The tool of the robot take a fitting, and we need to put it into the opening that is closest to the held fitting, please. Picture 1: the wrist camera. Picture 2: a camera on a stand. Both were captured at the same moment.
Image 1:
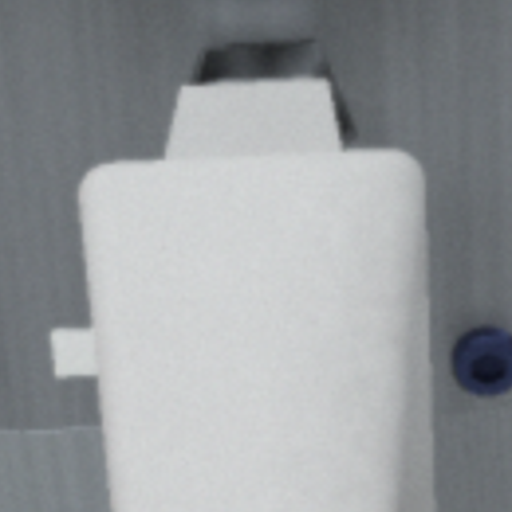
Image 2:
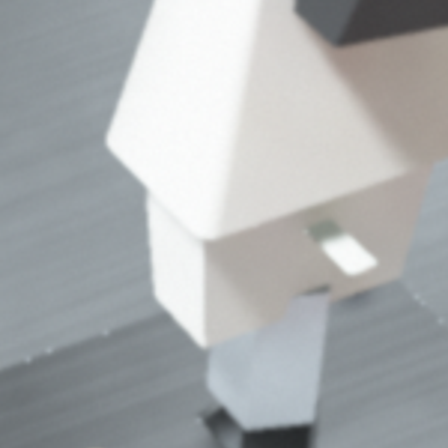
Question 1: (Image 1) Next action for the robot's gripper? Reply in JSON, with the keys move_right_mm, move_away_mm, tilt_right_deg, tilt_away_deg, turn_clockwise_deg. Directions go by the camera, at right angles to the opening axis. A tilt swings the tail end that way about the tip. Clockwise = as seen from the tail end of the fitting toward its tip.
{"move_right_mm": 0.0, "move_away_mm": 0.0, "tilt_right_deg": 0, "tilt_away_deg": 0, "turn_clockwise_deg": 0}
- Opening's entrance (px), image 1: (263, 114)
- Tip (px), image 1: (263, 139)
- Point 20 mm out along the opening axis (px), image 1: (265, 244)
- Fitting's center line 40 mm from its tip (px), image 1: (266, 449)
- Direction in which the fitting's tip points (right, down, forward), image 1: [0.01, -0.42, 0.91]
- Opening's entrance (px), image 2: (262, 422)
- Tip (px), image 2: (266, 395)
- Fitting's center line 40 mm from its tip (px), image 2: (297, 106)
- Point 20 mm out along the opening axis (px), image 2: (277, 287)
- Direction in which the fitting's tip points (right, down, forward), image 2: [0.04, 0.77, 0.64]
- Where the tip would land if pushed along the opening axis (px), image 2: (263, 422)
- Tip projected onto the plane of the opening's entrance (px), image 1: (263, 114)
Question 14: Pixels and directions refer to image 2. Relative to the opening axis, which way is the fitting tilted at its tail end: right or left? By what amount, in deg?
0.0°
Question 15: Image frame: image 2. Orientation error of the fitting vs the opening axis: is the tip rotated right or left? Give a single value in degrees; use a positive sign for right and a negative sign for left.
0.0
